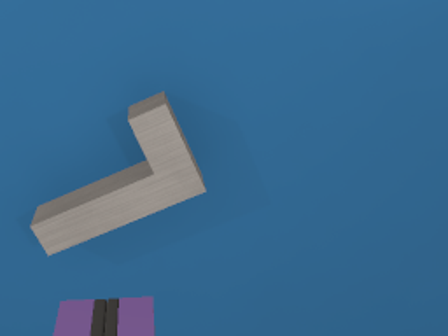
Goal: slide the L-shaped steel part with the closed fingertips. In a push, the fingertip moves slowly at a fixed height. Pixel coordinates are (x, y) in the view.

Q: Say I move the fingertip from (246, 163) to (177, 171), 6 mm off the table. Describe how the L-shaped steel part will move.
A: It slides along with almost no turn.

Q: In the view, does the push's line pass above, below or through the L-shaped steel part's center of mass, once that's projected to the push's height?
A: Through it

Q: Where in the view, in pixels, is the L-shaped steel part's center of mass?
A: (127, 182)
